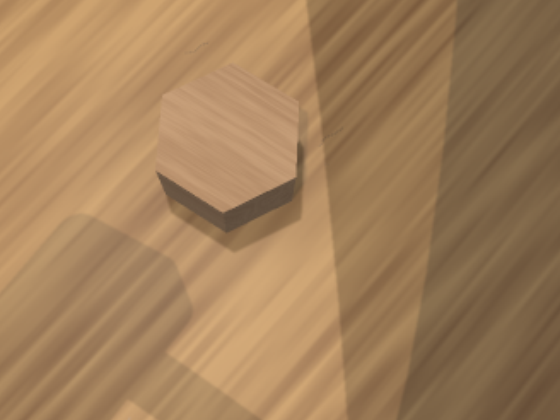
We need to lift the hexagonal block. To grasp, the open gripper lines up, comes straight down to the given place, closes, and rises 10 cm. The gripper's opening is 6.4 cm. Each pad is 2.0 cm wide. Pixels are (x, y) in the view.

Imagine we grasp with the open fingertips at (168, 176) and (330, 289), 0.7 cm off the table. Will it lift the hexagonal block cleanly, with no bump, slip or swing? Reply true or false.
false
